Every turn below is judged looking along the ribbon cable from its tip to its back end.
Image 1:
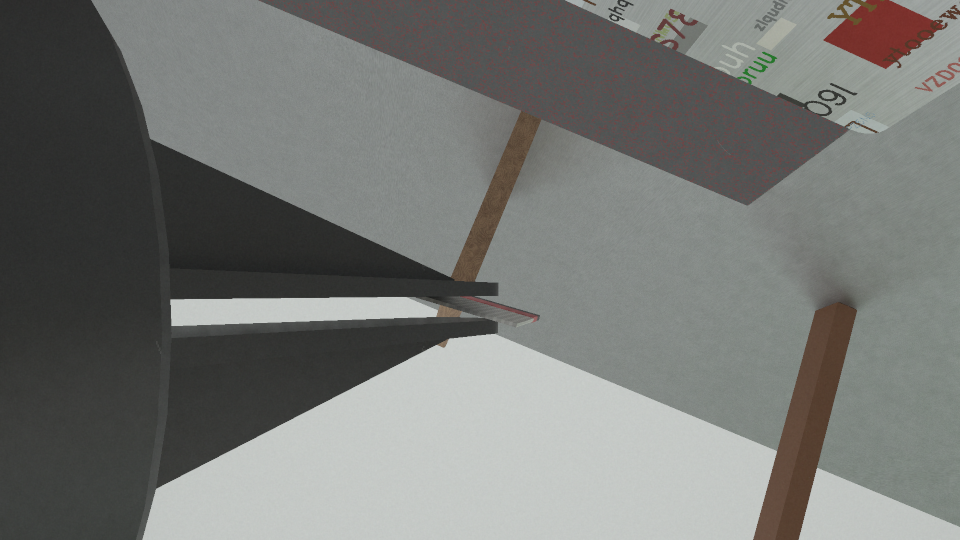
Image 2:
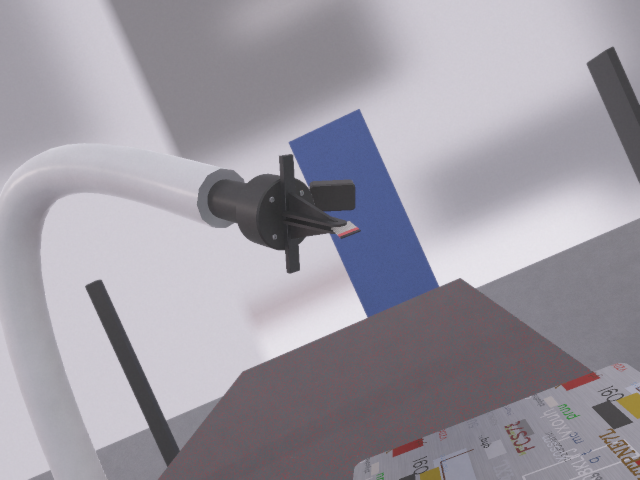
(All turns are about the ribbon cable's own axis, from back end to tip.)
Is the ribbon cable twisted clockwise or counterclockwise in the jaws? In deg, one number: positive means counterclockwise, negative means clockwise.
16
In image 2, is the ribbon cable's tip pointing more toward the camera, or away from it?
toward
